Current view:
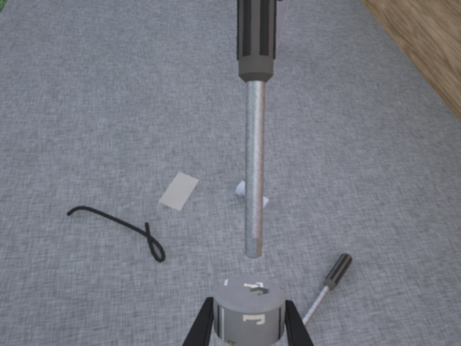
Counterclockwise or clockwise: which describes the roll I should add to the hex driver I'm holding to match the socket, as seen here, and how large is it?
Clockwise, 18°.
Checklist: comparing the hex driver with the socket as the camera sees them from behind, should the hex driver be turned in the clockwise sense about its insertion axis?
Yes
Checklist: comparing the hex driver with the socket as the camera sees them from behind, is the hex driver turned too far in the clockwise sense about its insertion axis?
No
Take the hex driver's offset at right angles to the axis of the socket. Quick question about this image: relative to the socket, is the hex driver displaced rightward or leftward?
It's displaced leftward.
